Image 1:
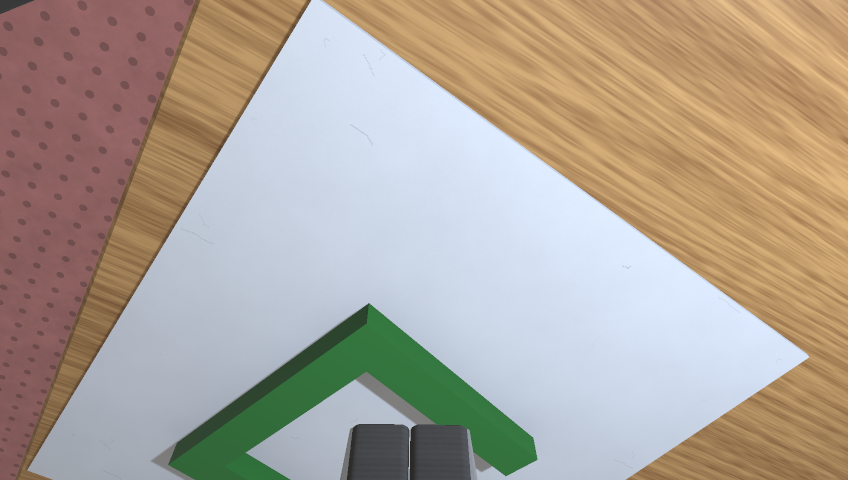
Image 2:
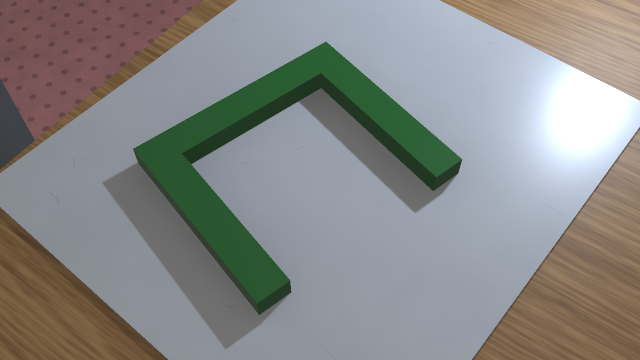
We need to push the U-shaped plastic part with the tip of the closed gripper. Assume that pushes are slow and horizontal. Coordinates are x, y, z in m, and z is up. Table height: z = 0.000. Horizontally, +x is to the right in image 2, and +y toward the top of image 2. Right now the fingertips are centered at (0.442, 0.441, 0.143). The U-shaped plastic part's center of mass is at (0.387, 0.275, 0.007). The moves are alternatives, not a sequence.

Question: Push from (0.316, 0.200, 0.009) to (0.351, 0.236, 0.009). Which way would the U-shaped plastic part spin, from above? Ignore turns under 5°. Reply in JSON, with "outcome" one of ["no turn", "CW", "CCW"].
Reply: {"outcome": "no turn"}

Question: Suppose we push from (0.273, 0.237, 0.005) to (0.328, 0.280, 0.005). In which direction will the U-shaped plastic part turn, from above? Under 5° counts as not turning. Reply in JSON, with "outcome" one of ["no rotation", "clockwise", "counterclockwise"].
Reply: {"outcome": "clockwise"}

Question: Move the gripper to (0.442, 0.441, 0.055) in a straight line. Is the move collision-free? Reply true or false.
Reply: true

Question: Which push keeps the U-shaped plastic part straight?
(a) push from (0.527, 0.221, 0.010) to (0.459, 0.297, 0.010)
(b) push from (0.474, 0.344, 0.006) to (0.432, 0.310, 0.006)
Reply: (b)
